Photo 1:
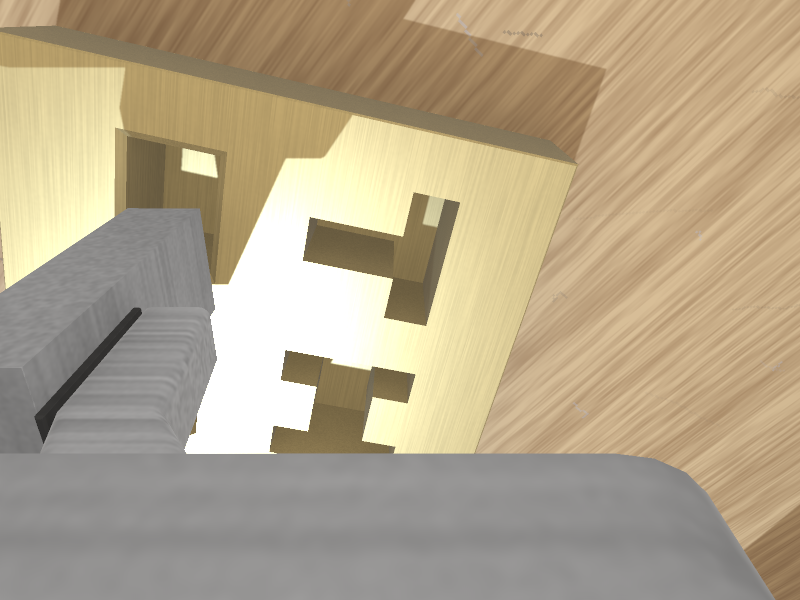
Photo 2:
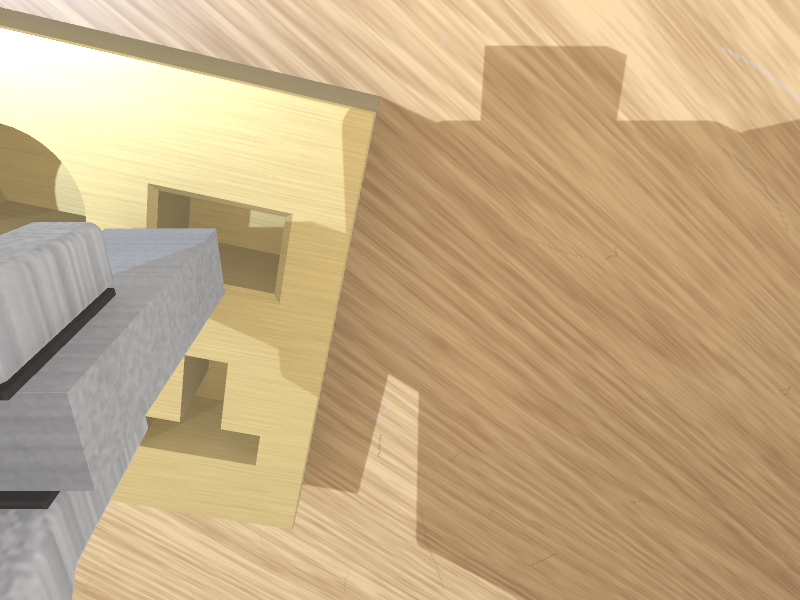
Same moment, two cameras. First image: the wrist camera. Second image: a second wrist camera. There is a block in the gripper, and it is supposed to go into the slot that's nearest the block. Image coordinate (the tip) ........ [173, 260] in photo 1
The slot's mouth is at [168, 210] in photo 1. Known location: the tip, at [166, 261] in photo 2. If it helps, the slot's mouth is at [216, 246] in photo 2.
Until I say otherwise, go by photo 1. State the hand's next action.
Turn the block 13° clockwise, as seen from its back end. Move the block 8 mm up in the image. Then slide it straight in.
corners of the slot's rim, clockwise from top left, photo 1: [123, 137], [218, 158], [208, 276], [121, 259]
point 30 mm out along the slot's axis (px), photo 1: [86, 279]
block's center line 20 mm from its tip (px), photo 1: [122, 311]
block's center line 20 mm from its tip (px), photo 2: [117, 311]
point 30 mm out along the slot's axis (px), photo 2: [154, 325]
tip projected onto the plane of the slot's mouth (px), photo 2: [175, 252]
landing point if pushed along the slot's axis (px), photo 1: [181, 251]
